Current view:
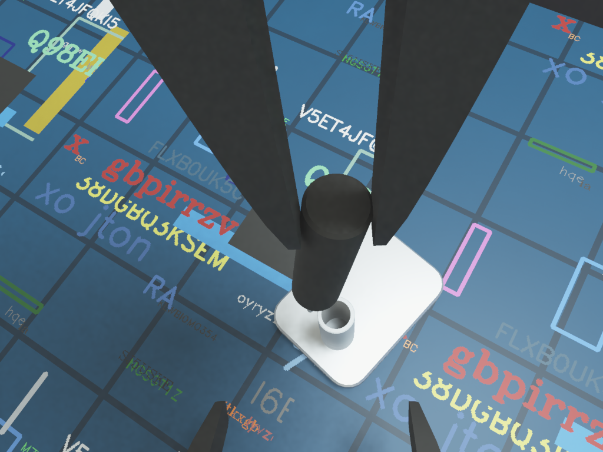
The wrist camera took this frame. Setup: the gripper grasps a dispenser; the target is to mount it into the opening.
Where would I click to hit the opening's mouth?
(335, 314)
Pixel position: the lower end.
(310, 309)
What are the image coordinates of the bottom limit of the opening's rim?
(336, 328)
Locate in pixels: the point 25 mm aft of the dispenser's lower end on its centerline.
(314, 292)
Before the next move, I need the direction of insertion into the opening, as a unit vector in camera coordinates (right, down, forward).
[0.08, 0.40, 0.91]
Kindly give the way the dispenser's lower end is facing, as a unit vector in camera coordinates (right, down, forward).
[-0.05, 0.39, 0.92]
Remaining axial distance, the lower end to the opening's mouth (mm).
Can't tell exactly from nearly end-on: about 0 to 19 mm. A look from the side would help.
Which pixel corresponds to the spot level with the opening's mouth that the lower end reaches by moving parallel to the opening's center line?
(311, 315)
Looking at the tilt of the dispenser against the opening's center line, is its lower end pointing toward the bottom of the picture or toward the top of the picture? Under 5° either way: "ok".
ok
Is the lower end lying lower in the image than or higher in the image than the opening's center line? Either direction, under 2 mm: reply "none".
none
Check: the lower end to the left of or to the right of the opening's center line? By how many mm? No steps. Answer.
10 mm left
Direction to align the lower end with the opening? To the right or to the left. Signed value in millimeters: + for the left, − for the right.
-10
